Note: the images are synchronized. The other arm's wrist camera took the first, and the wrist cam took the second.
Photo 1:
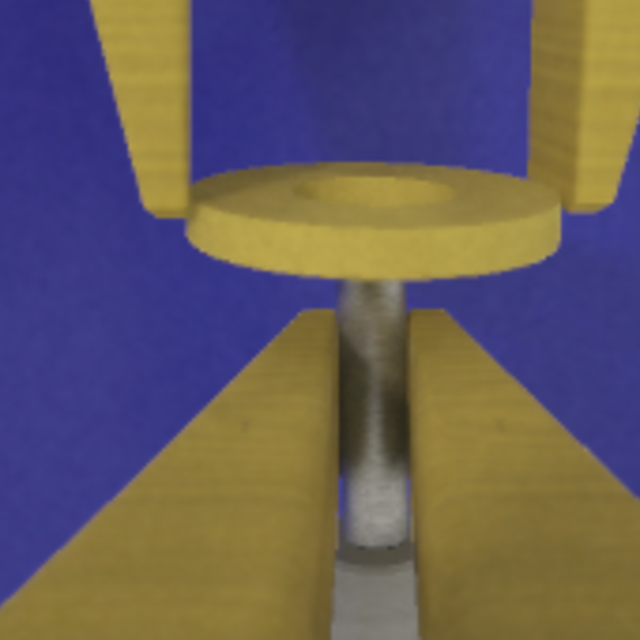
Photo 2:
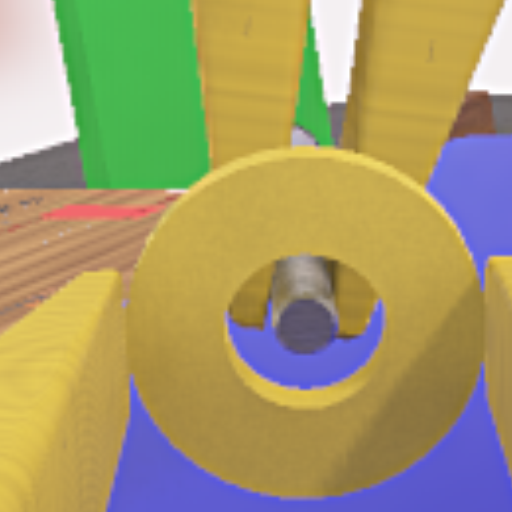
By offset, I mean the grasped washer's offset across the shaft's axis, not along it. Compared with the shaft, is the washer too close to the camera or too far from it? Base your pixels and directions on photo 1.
Too close
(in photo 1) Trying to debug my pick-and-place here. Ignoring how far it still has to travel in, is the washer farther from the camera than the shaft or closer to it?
Closer
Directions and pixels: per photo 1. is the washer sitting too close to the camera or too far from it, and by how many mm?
too close to the camera, 1.6 mm
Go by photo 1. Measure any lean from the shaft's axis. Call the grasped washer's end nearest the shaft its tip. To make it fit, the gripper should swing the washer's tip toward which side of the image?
Right
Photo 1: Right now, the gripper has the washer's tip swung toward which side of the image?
Left
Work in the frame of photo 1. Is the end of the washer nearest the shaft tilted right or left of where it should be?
left
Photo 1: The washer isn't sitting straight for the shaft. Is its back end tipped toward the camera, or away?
Away
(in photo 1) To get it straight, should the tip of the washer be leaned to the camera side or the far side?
Lean it 2.1° to the far side.
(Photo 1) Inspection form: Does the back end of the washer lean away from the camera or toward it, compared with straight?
The back end leans 2.1° away from the camera.
